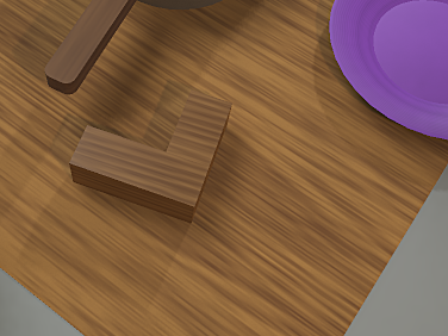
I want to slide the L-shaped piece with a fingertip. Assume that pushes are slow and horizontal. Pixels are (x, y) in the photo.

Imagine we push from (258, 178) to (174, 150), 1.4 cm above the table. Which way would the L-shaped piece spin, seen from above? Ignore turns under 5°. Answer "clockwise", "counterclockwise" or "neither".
counterclockwise
